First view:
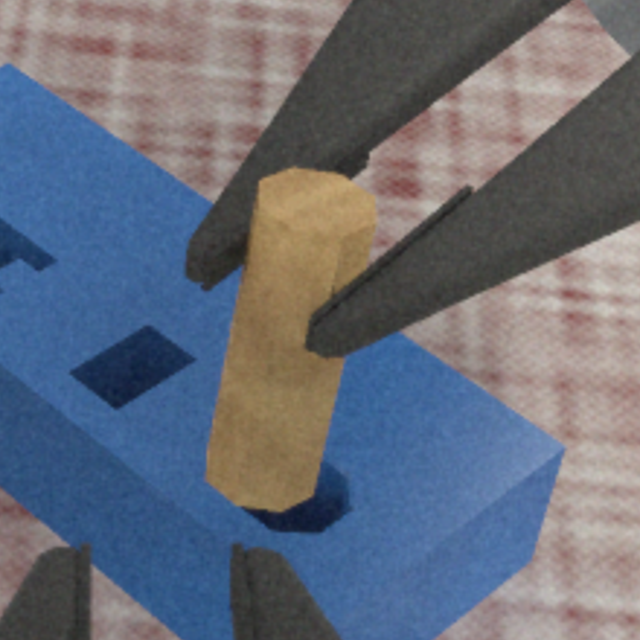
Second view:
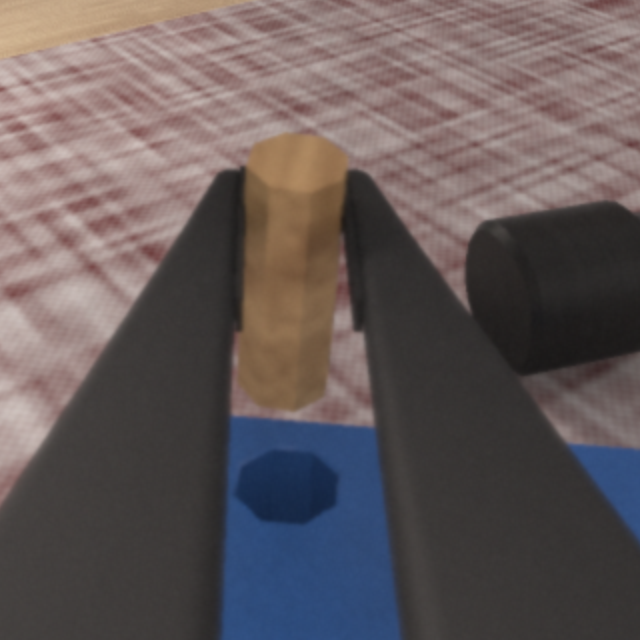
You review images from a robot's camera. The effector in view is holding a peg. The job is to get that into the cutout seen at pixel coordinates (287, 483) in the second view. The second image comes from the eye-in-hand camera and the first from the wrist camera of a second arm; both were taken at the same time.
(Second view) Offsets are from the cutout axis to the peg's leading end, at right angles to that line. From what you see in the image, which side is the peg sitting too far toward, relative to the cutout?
The left
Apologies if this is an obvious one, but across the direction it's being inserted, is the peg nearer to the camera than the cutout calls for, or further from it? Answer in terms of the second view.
further
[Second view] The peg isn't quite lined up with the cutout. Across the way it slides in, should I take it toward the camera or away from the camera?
toward
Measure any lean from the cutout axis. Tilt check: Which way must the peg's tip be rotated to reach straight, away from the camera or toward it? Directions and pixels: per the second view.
The tip must be rotated 7° toward the camera.
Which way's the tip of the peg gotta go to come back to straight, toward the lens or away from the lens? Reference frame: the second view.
Toward
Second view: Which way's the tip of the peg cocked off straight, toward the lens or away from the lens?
Away
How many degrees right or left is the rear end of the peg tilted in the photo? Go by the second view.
2° right.
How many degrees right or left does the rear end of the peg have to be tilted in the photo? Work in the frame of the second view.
2° left.
